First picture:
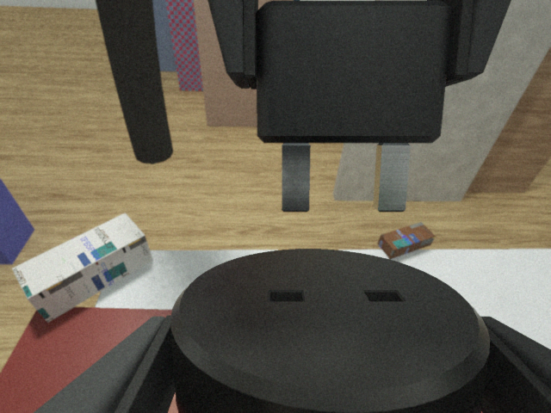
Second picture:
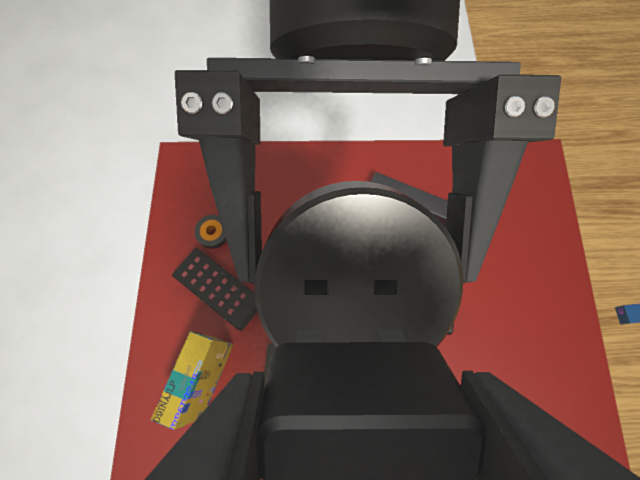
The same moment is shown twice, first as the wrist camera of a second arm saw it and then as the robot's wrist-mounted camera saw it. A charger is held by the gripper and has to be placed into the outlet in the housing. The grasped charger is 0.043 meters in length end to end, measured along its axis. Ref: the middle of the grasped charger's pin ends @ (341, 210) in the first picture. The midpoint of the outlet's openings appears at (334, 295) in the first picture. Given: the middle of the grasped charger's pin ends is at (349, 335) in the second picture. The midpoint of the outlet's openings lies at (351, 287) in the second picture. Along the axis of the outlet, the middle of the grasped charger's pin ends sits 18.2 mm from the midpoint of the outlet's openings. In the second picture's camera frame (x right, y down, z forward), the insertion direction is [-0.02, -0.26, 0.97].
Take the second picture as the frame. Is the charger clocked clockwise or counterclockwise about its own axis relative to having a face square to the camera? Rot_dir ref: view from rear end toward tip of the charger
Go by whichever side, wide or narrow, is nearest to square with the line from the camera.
Clockwise

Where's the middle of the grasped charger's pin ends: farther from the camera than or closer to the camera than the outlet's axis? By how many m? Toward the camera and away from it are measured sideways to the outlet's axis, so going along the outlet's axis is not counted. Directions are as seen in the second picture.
Farther, 0.0059 m

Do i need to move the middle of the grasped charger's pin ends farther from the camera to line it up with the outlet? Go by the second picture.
No

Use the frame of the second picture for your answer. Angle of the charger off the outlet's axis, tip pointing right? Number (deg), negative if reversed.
0

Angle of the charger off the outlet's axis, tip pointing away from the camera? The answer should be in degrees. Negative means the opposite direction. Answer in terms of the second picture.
0

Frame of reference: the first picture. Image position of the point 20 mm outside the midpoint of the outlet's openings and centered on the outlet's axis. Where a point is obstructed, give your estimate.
(338, 208)

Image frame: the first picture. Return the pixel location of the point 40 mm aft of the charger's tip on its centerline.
(349, 25)

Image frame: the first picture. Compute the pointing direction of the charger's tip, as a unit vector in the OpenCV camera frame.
[0.00, 0.98, 0.20]

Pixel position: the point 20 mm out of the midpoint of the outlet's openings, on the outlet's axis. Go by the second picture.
(358, 316)

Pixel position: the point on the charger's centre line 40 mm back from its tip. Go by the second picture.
(370, 447)

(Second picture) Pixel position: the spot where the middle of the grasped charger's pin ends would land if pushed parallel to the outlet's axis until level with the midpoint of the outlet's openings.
(343, 307)

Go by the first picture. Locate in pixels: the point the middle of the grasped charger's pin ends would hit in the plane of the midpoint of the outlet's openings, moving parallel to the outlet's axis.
(339, 283)

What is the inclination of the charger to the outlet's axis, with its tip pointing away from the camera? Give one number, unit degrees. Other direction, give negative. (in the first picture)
0
